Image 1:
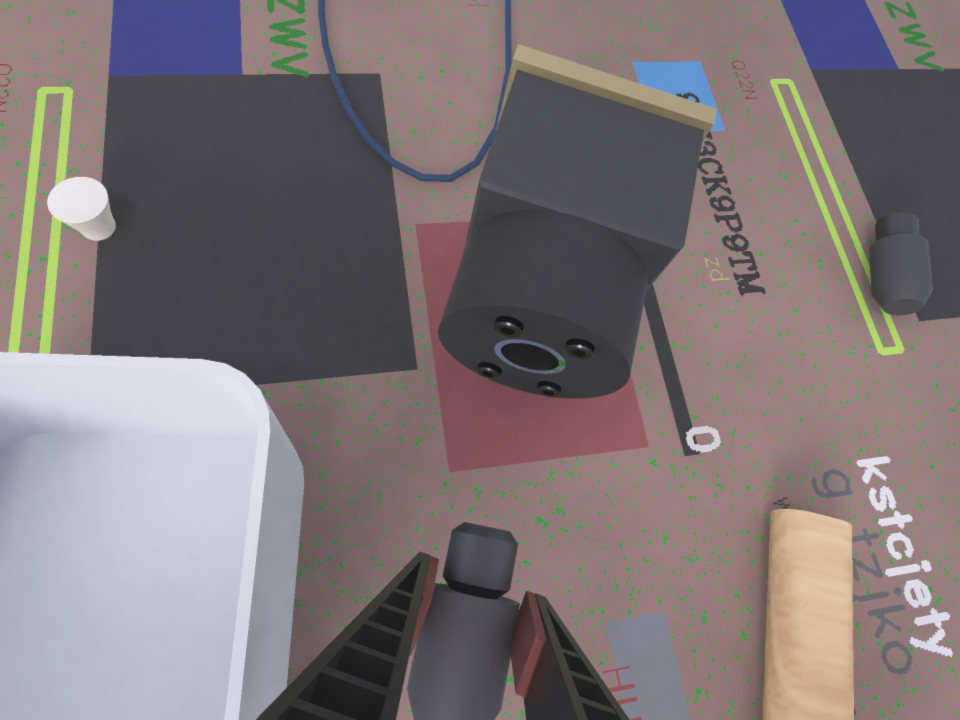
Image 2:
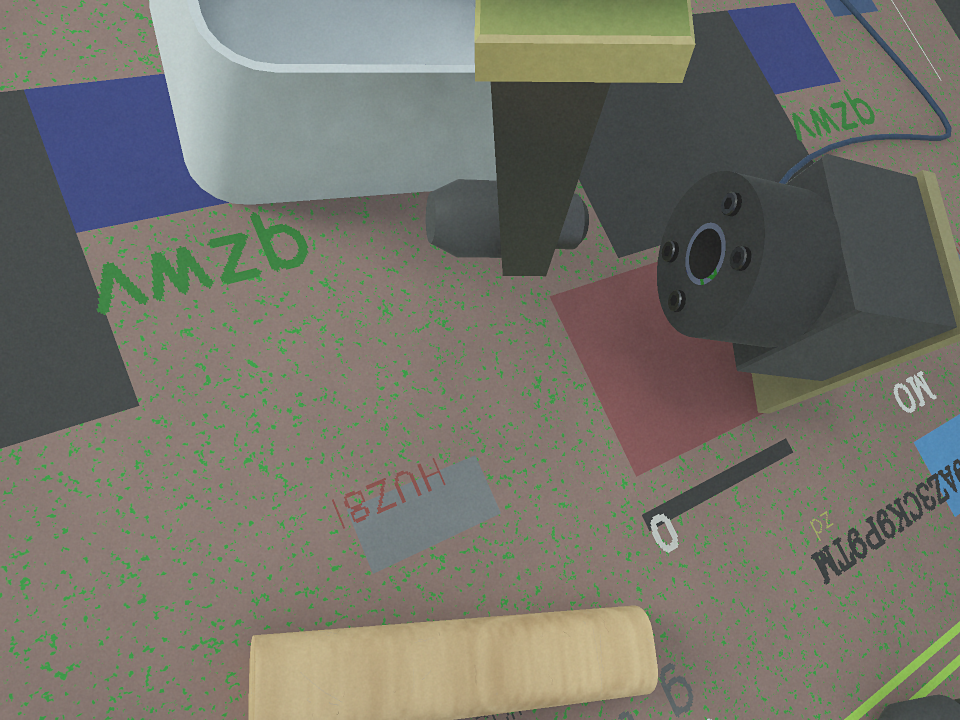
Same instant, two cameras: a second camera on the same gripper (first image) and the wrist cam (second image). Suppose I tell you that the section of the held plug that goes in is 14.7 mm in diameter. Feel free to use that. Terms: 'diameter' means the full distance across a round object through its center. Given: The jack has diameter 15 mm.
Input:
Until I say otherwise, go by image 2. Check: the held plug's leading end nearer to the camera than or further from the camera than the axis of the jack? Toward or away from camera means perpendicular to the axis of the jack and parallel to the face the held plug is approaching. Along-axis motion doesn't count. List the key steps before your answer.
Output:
Image 2: tip at (581, 221), jack at (704, 253)
Image 1: tip at (486, 526), jack at (529, 357)
Let g be the gap along the axis, d the offset away from image 2's camera, and s the offset downward in image 2
s ≈ -2.5 mm
In image 2 it looks 33.2 mm out along the axis: 0.81 g + 0.59 d = 33.2
In image 1 it looks 0.4 mm across the axis (right is positive): -0.65 d + 0.76 s = 0.4
Solving: g = 43.6 mm, d = -3.5 mm
So: Nearer
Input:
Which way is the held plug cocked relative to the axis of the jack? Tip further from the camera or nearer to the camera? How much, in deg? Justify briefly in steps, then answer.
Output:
If it were straight, the held plug would be seen about 63° from end-on
It's seen about 67° from end-on
Its back end leans 67 - 63 = 4° further from the camera, so its tip points nearer to the camera
So: Nearer, 4 degrees
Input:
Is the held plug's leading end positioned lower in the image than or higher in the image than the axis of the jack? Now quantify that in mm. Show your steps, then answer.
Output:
Tip at (581, 221), jack at (704, 253)
Gap along the axis ≈ 43.6 mm
Pushed straight in, it lands at (714, 246)
Its miss has a component of 8.7 px toward the top of the picture
Scale that way ≈ 3.5 px/mm
Offset = 8.7 / 3.5 = 2.5 mm
So: Higher, 2.5 mm
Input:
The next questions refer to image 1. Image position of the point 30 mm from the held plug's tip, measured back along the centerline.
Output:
(458, 674)
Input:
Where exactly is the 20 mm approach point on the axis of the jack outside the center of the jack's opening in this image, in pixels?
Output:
(510, 431)
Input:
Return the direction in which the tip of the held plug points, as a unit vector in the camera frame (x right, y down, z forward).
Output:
[0.20, -0.95, 0.26]
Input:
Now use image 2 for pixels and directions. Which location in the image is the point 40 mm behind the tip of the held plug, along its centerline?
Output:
(435, 217)
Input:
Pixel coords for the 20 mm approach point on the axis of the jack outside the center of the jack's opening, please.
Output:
(647, 243)
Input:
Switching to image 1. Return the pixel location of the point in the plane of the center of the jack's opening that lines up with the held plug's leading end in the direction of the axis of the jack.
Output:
(533, 350)
